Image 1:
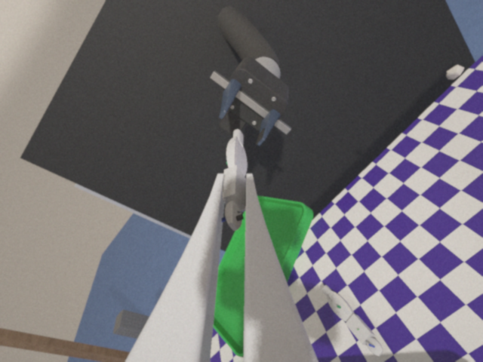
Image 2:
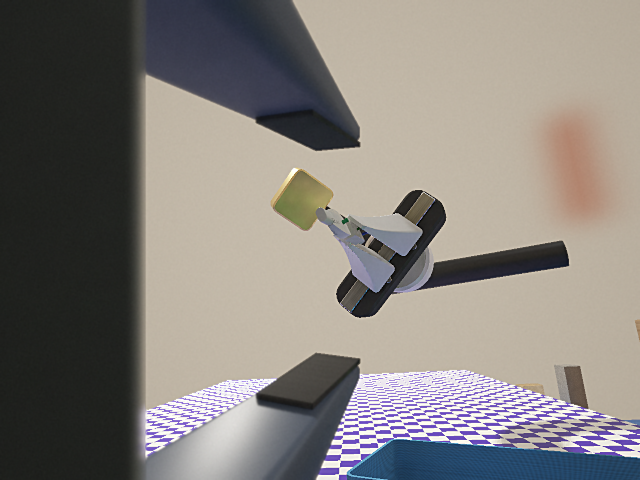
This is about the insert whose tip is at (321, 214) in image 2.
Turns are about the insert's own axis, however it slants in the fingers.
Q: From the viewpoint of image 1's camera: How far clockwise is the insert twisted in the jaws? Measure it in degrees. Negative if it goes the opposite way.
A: -26
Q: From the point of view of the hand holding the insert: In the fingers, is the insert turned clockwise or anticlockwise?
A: Anticlockwise
